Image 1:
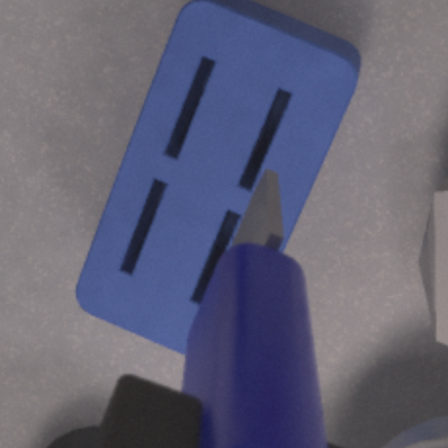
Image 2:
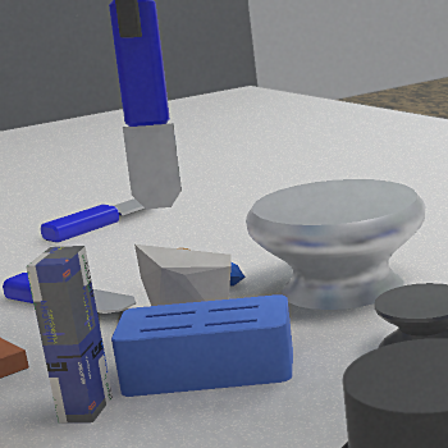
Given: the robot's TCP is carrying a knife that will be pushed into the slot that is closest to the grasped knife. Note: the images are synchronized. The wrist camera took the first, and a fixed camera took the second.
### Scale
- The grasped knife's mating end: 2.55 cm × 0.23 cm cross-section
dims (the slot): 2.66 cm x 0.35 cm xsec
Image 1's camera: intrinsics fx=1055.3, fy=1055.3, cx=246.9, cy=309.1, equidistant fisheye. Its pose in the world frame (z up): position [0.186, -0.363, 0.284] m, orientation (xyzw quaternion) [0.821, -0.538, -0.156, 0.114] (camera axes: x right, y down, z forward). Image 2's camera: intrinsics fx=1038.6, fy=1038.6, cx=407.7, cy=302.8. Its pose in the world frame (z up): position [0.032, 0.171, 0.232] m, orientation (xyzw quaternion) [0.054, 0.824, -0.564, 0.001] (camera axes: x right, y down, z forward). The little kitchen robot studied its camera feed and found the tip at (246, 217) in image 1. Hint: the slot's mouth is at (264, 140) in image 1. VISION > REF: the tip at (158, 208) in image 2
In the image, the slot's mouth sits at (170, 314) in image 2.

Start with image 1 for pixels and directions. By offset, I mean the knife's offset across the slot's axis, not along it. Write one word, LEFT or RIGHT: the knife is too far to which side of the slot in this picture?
RIGHT

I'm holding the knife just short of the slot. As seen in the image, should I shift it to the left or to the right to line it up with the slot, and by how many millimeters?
To the left, 3.3 mm

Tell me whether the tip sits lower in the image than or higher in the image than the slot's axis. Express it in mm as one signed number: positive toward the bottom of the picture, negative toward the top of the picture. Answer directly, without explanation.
3.4

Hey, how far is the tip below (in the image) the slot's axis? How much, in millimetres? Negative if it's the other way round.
3.4

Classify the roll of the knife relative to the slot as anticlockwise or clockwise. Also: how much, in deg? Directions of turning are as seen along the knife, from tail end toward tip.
0°

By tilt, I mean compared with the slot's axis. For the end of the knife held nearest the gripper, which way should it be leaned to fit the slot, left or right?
left

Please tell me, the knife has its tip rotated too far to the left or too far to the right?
Too far to the left.

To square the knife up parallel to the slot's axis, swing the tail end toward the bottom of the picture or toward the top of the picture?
up
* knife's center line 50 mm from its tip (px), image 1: (245, 326)
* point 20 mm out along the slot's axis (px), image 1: (254, 157)
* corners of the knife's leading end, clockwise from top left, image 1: (255, 186), (261, 189), (236, 247), (231, 244)
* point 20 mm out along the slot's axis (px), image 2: (164, 279)
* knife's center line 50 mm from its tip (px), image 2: (146, 110)
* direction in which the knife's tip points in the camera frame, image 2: [0.07, 0.97, 0.23]
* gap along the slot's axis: 57.6 mm
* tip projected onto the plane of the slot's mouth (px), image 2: (174, 310)
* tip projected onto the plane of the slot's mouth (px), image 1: (277, 153)
